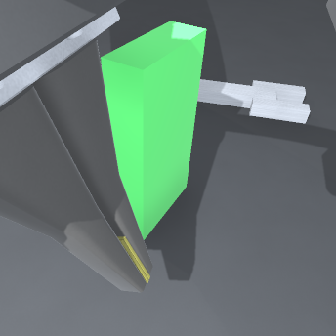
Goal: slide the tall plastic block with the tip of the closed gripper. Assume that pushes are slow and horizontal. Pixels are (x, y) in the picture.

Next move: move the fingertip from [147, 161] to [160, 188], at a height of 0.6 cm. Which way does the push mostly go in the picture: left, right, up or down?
down

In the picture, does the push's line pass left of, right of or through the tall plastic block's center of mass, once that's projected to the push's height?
Right of it

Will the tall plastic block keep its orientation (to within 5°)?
No.
